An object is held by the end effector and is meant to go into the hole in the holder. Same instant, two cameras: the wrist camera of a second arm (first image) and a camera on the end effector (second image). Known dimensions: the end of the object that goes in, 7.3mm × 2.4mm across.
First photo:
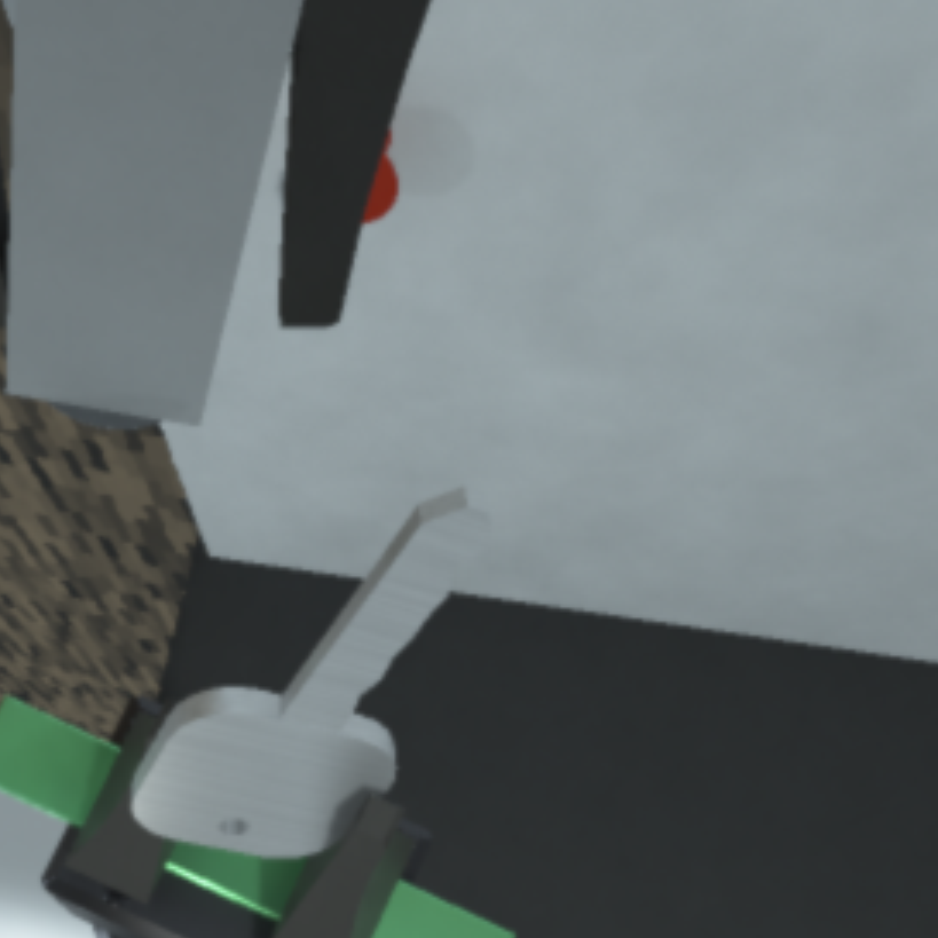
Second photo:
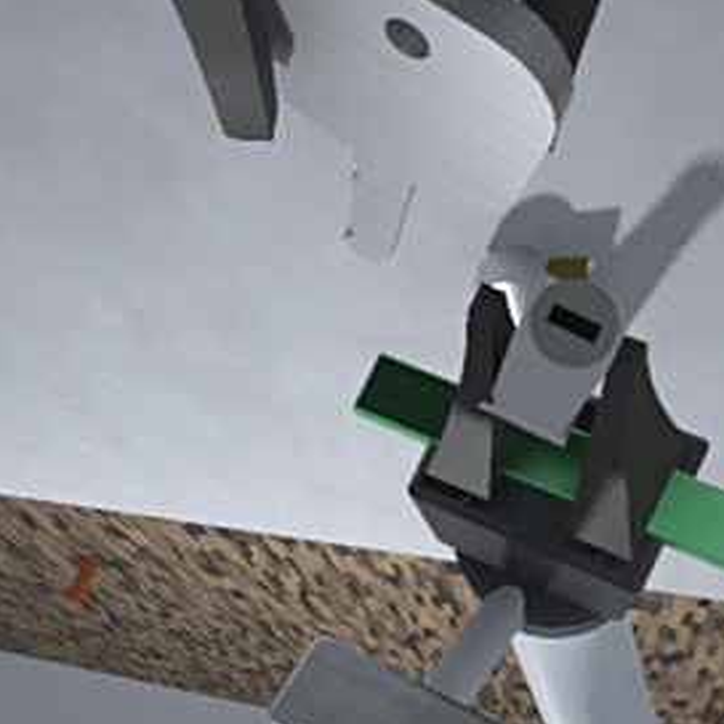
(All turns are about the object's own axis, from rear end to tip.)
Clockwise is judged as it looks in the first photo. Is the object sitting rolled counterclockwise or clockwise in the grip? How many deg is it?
23° counterclockwise
